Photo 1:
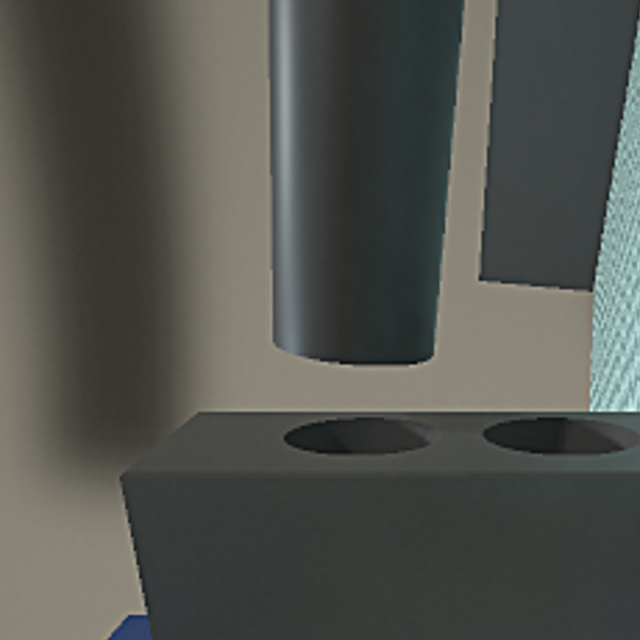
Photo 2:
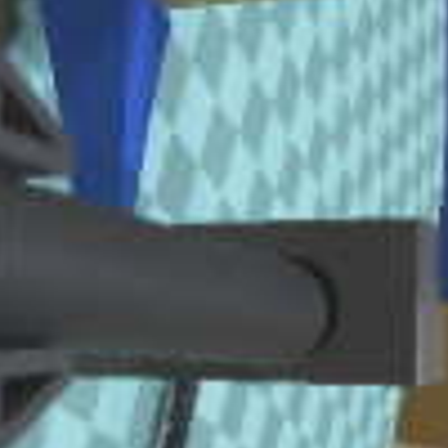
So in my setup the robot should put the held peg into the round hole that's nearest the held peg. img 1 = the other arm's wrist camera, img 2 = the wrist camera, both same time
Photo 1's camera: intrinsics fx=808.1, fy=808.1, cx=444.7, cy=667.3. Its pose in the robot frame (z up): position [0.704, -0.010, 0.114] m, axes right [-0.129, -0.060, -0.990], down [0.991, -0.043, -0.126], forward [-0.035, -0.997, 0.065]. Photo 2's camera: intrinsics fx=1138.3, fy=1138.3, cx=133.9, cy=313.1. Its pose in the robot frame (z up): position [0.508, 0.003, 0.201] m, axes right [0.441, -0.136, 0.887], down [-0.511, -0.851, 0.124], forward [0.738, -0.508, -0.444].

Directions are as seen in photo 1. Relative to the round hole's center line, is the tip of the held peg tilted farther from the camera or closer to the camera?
Farther
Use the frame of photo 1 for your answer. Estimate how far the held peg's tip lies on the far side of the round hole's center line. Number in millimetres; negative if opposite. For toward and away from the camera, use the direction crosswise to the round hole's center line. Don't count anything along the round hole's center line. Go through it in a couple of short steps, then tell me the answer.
Photo 1: tip at (354, 346), round hole at (363, 435)
Photo 2: tip at (276, 312), round hole at (287, 308)
Let g be the gap along the axis, d the offset away from photo 1's camera, and s the offset to the right in photo 1
s ≈ -0.5 mm
In photo 1 it looks 9.8 mm out along the axis: 0.97 g + 0.23 d = 9.8
In photo 2 it looks 0.8 mm across the axis (down is positive): 0.99 d + 0.14 s = 0.8
Solving: g = 9.9 mm, d = 0.9 mm
So: 0.9
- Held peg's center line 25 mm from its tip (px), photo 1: (364, 80)
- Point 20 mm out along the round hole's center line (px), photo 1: (354, 248)
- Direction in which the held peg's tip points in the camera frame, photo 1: [-0.10, 0.84, 0.54]
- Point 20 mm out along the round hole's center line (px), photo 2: (257, 307)
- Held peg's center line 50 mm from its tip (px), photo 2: (146, 288)
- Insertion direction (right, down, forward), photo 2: [0.38, 0.01, 0.93]
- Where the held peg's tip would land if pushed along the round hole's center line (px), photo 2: (290, 313)
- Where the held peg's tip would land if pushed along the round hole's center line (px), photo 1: (358, 433)
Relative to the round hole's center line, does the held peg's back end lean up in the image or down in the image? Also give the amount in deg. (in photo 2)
Up, 3°
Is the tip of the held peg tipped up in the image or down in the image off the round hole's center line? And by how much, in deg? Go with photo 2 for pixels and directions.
Down, 3°
